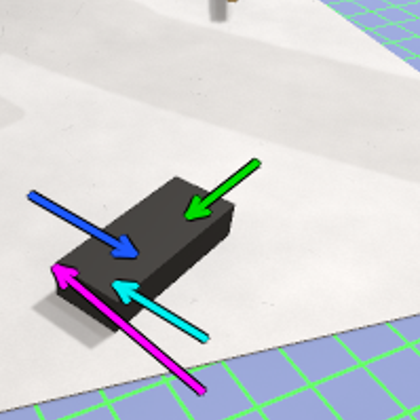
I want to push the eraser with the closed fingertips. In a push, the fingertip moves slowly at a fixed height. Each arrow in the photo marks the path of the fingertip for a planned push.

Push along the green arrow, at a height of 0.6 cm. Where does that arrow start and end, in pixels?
From [256, 163] to [189, 215]

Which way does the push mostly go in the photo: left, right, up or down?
left

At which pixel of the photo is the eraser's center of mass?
[148, 247]

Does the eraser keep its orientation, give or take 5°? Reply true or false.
true
